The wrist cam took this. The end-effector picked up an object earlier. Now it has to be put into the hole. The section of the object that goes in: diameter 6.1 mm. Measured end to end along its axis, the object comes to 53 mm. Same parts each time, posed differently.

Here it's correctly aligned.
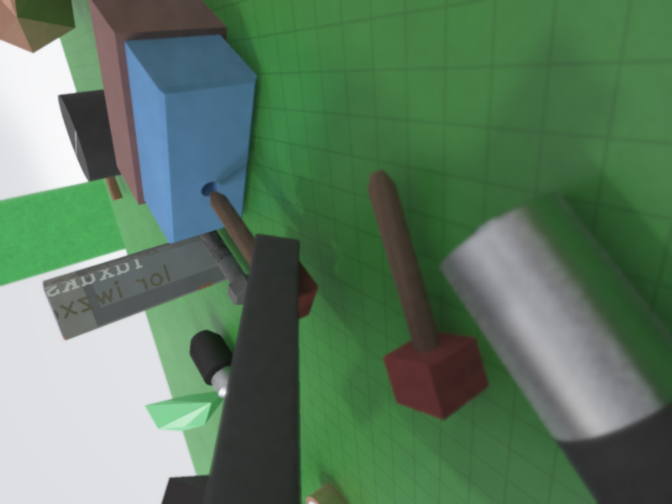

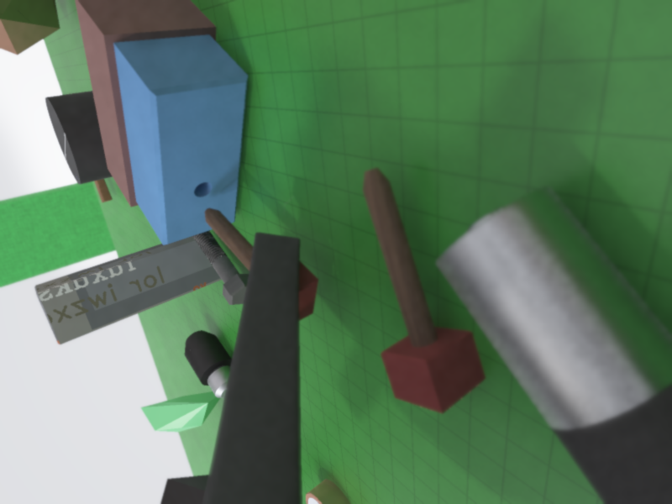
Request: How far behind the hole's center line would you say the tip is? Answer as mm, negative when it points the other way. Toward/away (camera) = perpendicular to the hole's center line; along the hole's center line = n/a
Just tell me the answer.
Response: 6
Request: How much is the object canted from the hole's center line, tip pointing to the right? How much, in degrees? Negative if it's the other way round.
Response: -5
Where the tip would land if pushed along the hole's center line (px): [202, 203]
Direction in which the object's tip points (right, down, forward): [-0.63, -0.58, 0.51]
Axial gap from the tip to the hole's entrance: 4 mm

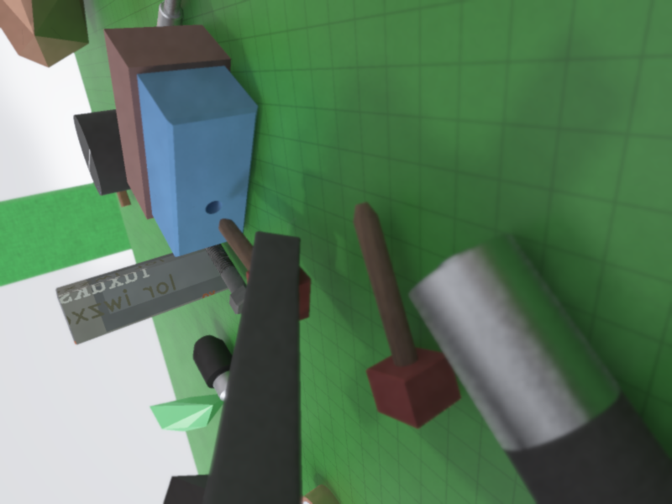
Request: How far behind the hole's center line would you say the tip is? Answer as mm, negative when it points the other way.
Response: 2
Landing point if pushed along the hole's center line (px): [215, 209]
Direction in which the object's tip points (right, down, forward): [-0.53, -0.51, 0.68]
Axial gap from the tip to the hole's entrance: 7 mm
